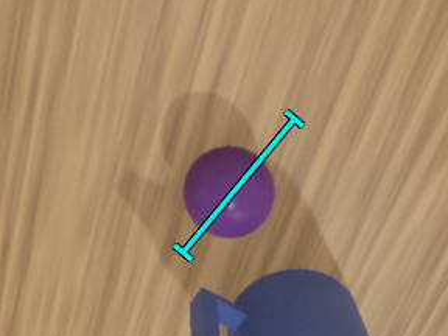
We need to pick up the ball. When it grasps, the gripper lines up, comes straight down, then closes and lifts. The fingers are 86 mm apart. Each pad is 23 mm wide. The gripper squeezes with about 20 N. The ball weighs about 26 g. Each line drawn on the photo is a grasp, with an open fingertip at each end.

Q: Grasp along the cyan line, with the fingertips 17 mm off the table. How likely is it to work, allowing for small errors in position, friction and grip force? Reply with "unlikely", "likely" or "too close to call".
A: likely
